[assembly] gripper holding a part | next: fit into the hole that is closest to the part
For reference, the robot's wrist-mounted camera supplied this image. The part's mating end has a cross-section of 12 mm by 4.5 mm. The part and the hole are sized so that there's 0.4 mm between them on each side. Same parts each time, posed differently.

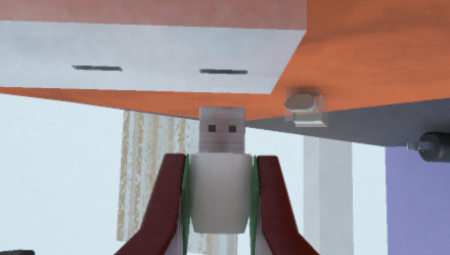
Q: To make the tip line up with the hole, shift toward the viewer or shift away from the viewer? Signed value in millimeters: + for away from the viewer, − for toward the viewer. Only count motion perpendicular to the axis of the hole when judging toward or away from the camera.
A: 0.0
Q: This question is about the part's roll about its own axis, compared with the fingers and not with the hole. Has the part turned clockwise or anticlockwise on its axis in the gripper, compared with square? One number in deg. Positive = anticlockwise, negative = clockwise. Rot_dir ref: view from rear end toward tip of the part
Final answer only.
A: 0
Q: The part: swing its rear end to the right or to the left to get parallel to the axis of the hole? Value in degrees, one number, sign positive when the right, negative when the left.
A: 0
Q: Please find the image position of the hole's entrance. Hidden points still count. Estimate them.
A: (223, 71)
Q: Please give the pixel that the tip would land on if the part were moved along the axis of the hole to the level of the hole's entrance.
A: (223, 71)
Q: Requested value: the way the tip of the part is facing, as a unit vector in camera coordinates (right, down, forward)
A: [0.02, -0.99, 0.16]

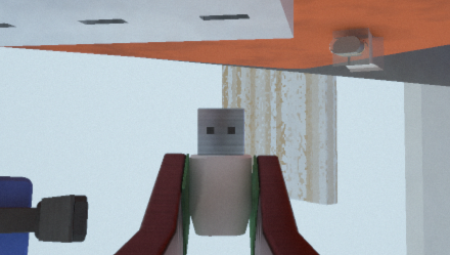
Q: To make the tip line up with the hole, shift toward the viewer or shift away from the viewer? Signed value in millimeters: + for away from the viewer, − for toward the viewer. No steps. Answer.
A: -2.1
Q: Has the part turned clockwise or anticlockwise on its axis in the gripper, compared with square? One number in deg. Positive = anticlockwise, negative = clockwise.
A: 0
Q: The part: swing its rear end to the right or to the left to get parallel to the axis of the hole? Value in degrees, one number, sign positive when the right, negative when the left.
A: 0
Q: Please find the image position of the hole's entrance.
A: (224, 17)
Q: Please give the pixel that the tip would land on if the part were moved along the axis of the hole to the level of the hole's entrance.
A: (221, 19)
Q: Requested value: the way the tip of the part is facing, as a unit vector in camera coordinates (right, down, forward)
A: [0.00, -1.00, 0.05]

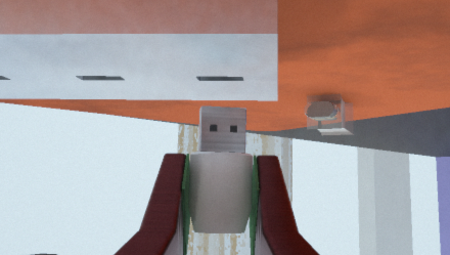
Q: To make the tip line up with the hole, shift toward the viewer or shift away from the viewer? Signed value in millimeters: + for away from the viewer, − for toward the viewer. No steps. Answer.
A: +2.2
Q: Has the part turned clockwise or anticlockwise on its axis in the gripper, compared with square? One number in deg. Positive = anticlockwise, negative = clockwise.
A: -8
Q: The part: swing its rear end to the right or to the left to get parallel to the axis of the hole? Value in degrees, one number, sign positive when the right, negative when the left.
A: 0
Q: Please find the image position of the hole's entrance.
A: (220, 78)
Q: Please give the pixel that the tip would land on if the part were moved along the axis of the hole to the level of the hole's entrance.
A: (223, 77)
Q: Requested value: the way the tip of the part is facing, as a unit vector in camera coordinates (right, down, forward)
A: [0.02, -0.98, 0.18]

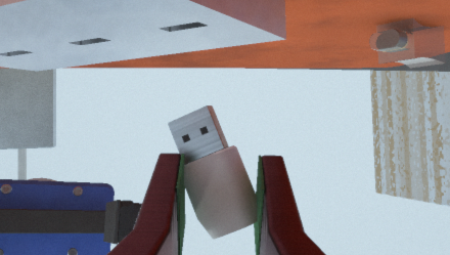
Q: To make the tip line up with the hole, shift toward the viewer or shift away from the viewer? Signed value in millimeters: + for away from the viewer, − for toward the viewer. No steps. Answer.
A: -1.6
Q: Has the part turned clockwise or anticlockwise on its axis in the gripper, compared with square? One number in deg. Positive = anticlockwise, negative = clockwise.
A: +17
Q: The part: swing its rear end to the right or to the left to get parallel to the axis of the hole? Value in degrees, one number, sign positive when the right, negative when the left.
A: -20
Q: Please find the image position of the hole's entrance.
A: (183, 27)
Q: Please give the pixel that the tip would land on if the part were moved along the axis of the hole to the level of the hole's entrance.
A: (188, 28)
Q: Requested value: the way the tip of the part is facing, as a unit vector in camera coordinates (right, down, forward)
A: [-0.38, -0.92, 0.11]

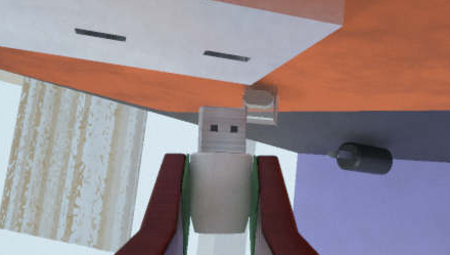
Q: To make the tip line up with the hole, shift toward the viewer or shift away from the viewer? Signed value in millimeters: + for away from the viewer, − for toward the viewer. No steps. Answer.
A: +1.6
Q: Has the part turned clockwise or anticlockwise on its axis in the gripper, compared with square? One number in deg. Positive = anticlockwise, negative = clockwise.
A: -13
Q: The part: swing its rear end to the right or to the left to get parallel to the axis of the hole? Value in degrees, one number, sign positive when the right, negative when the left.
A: -5
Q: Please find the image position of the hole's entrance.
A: (226, 56)
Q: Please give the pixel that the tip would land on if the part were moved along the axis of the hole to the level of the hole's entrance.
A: (228, 55)
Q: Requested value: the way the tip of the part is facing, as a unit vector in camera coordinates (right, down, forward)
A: [0.02, -0.99, 0.16]

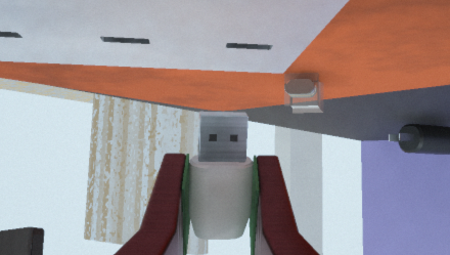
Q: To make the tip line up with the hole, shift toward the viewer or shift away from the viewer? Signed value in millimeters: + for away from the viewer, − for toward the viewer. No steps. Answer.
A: +9.8
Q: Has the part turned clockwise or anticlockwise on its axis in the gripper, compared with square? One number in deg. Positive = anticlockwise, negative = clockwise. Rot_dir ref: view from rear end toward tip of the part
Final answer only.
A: -5
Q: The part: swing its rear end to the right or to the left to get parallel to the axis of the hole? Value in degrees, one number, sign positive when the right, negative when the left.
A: +1
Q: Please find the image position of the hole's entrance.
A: (249, 46)
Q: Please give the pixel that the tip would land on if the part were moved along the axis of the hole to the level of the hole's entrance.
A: (225, 35)
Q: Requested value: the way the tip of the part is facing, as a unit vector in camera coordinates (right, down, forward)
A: [0.05, -0.98, -0.19]

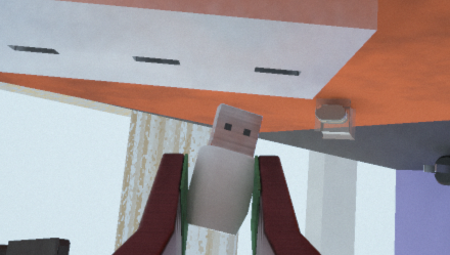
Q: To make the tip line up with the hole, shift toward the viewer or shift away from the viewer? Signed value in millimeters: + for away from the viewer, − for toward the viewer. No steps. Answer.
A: +1.2
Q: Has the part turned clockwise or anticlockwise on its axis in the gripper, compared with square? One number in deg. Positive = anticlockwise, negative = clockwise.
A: -14
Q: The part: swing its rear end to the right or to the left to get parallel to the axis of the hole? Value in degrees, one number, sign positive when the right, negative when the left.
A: +9
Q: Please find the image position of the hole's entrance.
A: (277, 71)
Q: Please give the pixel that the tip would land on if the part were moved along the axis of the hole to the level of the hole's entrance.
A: (243, 67)
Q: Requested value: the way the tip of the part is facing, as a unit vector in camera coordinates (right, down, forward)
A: [0.23, -0.93, 0.28]

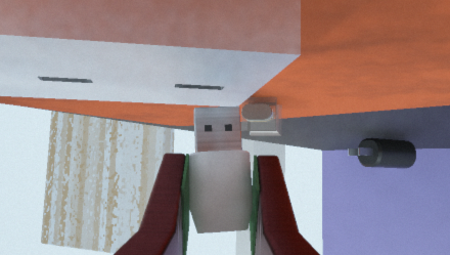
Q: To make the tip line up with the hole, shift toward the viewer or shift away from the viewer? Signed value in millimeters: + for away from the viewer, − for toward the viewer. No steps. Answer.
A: -3.1
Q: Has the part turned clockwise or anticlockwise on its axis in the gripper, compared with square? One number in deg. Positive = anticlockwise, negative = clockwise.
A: -6
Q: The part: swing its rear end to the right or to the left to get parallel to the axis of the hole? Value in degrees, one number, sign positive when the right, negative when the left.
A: -4
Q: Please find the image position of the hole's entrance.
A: (199, 87)
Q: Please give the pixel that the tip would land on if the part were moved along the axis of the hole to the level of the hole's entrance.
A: (216, 89)
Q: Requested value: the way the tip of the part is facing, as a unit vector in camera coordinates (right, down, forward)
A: [-0.06, -0.97, 0.22]
